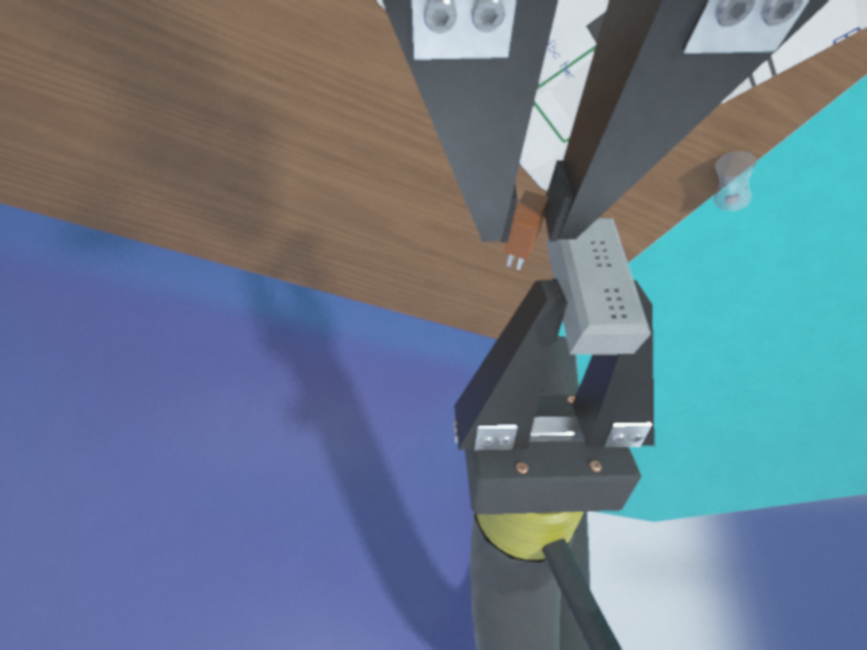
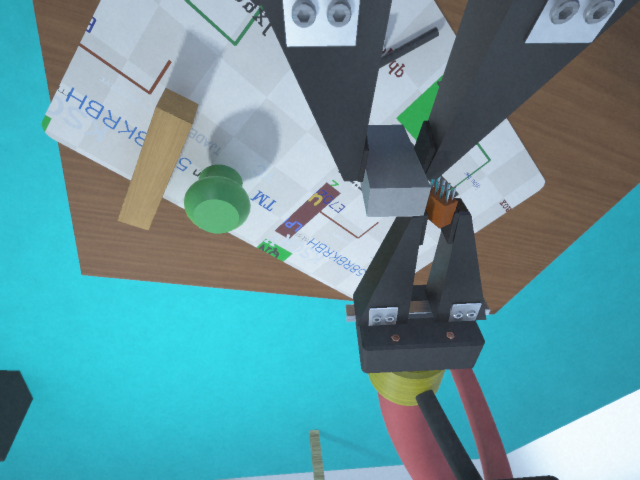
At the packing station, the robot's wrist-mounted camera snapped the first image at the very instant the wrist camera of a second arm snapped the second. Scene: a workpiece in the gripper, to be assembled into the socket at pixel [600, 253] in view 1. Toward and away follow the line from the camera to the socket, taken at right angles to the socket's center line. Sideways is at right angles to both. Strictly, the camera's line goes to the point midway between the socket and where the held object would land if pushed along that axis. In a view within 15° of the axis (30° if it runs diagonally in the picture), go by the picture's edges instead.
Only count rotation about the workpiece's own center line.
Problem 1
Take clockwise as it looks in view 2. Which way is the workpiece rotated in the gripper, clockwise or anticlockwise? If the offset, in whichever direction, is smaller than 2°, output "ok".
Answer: anticlockwise
